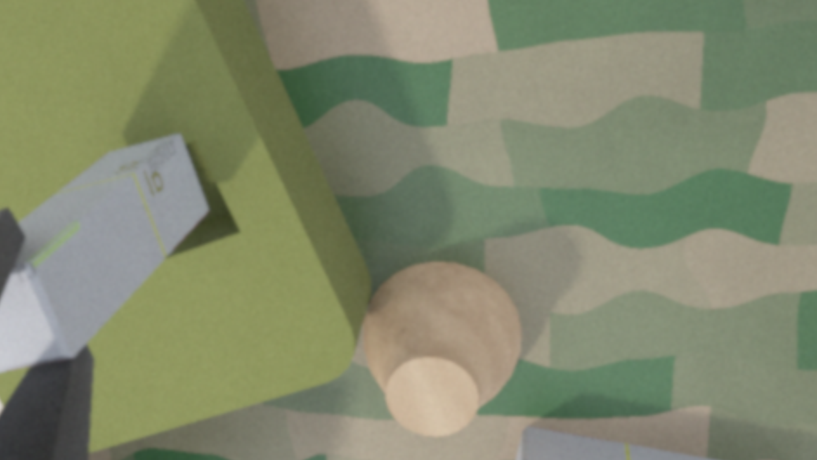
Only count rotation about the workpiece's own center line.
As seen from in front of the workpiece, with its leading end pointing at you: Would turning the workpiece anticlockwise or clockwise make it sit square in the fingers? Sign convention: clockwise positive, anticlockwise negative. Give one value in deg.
+5
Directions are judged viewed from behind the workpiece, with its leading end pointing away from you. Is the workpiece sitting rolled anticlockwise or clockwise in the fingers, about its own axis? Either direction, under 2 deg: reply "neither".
clockwise
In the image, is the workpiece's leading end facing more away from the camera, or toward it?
away
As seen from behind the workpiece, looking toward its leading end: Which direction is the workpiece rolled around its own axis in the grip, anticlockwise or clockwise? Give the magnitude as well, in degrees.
5 deg clockwise
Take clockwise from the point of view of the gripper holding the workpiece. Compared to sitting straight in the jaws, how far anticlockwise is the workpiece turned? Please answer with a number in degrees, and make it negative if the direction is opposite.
-5
